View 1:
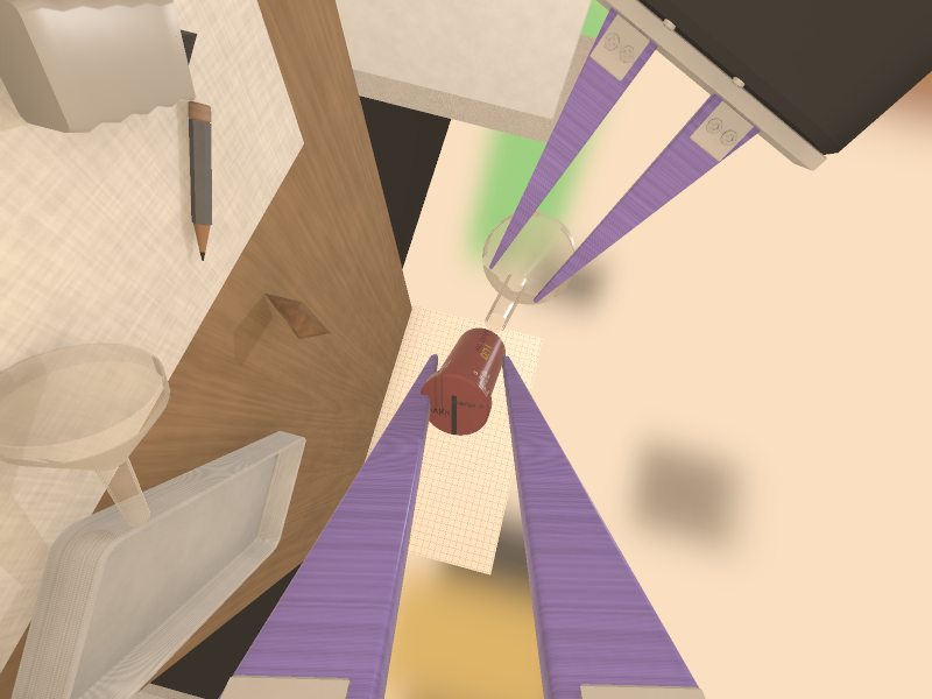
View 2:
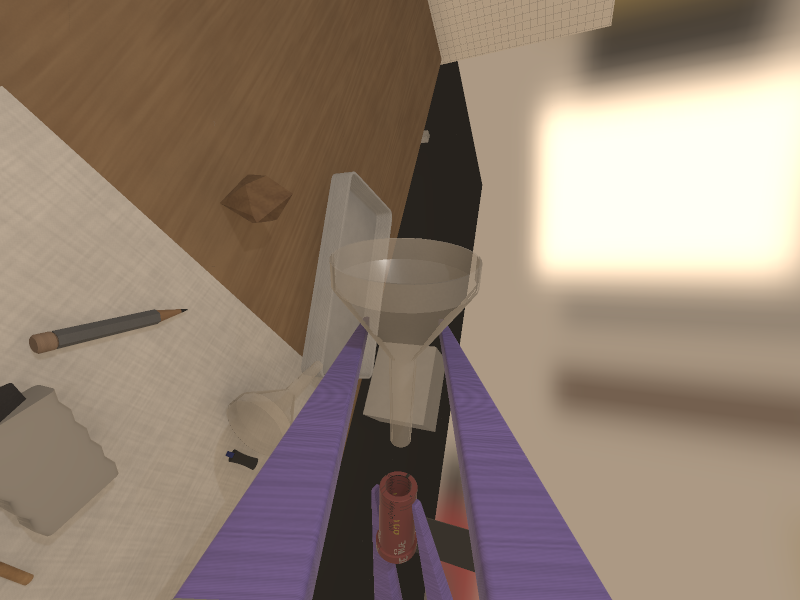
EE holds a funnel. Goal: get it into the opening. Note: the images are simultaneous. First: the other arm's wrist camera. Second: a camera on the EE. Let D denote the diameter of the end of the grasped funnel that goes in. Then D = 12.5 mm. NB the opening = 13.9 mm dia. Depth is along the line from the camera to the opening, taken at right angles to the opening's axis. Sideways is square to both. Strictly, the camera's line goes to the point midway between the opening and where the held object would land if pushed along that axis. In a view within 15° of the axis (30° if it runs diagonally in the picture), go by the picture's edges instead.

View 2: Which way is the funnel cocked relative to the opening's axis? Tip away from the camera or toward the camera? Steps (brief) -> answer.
If it were straight, the funnel would be seen about 50° from end-on
It's seen about 44° from end-on
Its rear end leans 50 - 44 = 6° toward the camera, so its tip points away from the camera
Final answer: Away
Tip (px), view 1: (495, 322)
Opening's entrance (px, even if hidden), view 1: (481, 350)
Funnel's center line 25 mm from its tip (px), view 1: (507, 300)
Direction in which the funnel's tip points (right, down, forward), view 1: [-0.30, 0.49, -0.82]
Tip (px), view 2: (400, 439)
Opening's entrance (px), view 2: (398, 485)
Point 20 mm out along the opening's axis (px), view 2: (399, 453)
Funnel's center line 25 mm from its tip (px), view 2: (401, 398)
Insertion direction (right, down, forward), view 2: [-0.03, 0.95, 0.30]
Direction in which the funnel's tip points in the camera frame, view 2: [-0.02, 0.92, 0.40]
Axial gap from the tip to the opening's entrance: 29.0 mm
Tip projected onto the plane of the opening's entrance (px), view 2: (398, 486)
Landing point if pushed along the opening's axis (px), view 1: (482, 350)
